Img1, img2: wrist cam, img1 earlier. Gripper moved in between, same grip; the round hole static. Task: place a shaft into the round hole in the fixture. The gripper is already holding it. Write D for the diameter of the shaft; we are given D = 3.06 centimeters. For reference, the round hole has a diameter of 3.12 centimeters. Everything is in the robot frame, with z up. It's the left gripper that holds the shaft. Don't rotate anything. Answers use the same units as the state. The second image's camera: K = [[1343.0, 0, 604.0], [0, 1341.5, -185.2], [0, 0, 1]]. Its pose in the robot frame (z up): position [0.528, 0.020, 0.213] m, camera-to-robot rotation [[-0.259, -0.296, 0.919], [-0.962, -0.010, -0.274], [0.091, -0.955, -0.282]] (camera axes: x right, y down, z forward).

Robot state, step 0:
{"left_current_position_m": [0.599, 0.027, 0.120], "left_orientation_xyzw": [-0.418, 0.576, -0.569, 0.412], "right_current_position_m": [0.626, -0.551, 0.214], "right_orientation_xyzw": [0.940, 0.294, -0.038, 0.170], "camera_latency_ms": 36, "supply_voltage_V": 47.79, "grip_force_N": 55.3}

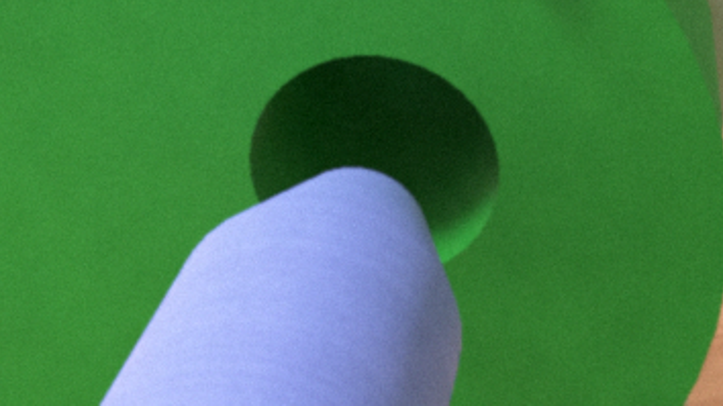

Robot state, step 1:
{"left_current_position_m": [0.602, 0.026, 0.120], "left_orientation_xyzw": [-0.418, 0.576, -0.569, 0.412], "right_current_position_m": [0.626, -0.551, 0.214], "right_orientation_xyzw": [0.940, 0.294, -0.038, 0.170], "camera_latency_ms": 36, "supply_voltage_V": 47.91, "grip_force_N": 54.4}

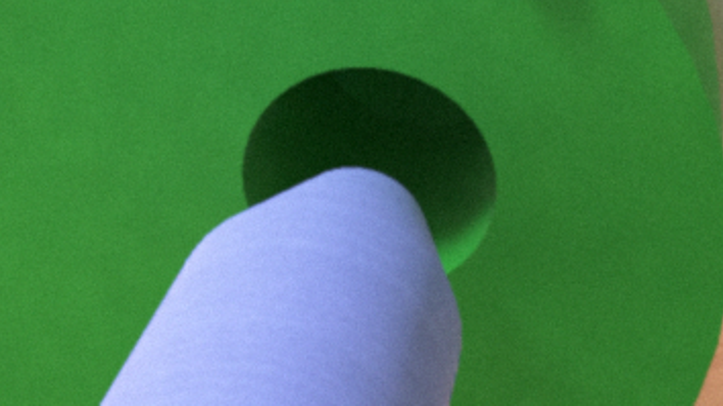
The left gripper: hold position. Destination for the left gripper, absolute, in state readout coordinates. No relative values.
[0.602, 0.026, 0.120]
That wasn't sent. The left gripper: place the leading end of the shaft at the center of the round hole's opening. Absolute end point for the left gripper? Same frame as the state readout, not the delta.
[0.608, 0.024, 0.123]
